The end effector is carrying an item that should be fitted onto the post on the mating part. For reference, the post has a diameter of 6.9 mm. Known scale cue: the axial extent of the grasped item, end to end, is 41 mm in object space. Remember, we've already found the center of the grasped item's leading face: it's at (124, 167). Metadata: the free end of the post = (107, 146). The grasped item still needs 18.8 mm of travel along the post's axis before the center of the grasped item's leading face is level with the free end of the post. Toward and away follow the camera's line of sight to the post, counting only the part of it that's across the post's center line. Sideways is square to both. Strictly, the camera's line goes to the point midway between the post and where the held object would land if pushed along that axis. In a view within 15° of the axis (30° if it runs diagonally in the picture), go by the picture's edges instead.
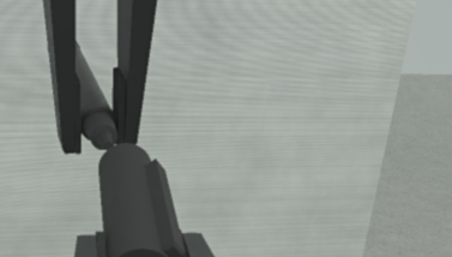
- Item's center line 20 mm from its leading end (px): (131, 214)
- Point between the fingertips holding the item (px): (137, 250)
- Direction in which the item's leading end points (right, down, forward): [0.02, -0.52, 0.86]
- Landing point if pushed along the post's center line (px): (108, 132)
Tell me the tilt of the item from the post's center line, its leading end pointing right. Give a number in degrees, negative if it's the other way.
7
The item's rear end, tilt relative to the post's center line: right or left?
Left
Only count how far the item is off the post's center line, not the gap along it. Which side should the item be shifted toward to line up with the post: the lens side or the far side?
the far side
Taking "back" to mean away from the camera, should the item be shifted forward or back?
back
